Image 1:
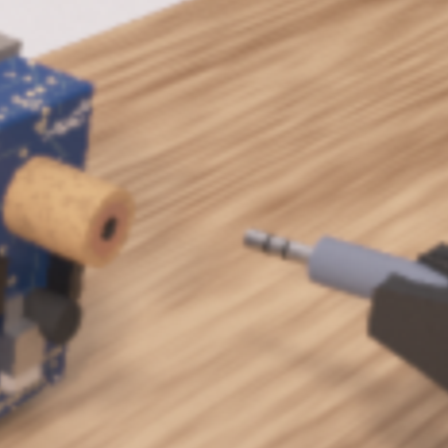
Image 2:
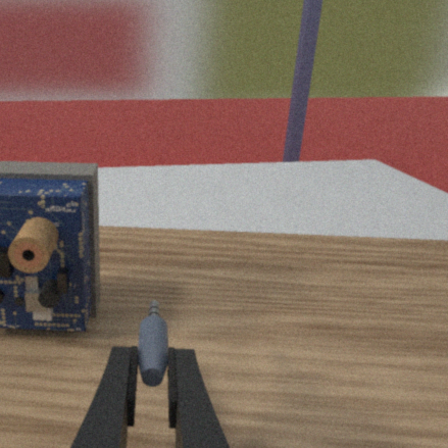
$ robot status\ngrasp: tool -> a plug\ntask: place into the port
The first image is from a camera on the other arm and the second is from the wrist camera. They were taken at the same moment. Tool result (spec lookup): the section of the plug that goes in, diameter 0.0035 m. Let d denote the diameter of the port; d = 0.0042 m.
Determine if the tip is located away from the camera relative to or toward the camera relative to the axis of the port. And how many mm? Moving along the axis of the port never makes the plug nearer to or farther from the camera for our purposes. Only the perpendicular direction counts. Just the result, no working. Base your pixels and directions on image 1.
away, 42.6 mm

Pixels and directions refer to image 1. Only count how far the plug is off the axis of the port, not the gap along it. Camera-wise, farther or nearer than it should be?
Farther

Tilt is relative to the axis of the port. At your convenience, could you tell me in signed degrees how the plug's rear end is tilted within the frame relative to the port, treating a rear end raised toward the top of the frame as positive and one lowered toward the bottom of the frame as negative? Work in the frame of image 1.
+5°

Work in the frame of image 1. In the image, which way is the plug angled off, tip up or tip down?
Tip down

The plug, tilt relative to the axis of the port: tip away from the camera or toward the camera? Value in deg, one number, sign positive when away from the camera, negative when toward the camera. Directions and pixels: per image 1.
3

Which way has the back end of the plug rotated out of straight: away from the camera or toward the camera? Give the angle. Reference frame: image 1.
Toward the camera, 3°
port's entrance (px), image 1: (109, 229)
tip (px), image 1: (246, 237)
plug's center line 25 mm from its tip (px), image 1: (381, 278)
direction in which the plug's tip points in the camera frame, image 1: [-0.74, -0.25, 0.63]
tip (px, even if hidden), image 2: (154, 304)
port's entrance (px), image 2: (28, 255)
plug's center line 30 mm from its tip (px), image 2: (152, 361)
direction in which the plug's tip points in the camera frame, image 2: [0.06, -0.26, 0.96]
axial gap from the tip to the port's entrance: 1.1 mm
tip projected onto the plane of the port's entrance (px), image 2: (154, 302)
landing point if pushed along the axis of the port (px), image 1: (241, 235)
